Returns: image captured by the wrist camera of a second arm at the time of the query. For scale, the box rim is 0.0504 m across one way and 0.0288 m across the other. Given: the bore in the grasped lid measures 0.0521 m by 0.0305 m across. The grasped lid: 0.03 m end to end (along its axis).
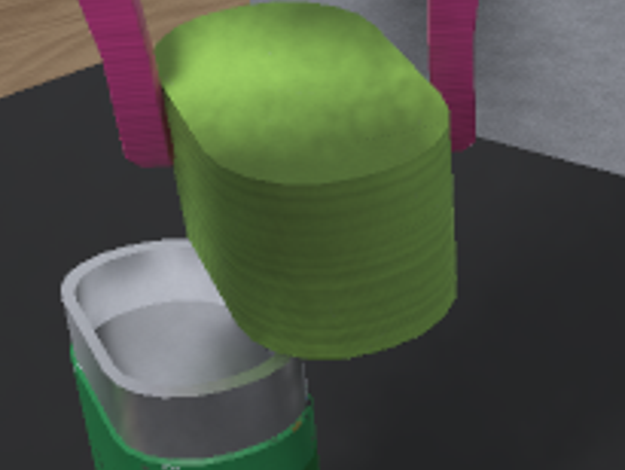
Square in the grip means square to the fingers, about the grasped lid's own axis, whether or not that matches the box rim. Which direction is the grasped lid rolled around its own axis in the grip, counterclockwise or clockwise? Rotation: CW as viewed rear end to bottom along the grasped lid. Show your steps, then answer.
Across its bottom, its midline runs from (211, 281) to (417, 223)
Square in the fingers, that would run from (207, 258) to (426, 245)
So it's rolled about 21° counterclockwise
=> counterclockwise
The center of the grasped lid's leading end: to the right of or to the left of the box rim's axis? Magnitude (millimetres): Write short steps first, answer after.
Bottom at (317, 251), box rim at (177, 310)
Gap along the axis ≈ 3.9 mm
Pushed straight on, it lands at (319, 272)
Its miss has a component of 145.7 px right
Scale that way ≈ 6.44 px/mm
Offset = 145.7 / 6.44 = 22.6 mm
=> 22.6 mm right
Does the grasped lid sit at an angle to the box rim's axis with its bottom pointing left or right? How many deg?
2 degrees right
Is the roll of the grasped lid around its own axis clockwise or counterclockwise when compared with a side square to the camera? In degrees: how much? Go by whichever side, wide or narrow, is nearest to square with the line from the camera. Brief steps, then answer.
Across its bottom, its midline runs from (211, 281) to (417, 223)
Square to the camera, that would run from (206, 263) to (425, 239)
So it's rolled about 16° counterclockwise
=> 16 degrees counterclockwise
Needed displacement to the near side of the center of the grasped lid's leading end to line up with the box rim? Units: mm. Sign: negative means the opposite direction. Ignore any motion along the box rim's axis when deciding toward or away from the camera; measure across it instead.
+7.5
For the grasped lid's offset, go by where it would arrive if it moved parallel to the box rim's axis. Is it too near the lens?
No
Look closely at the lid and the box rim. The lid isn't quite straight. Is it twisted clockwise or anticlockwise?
clockwise
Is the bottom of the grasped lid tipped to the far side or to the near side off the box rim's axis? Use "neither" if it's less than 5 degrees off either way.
far side
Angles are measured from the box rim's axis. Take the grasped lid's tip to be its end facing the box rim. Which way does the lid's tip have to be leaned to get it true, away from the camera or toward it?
Toward
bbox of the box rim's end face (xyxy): [62, 239, 299, 397]
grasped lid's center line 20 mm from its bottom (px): (303, 144)
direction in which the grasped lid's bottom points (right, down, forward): [-0.03, 0.76, 0.65]
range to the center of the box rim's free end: 20.8 cm
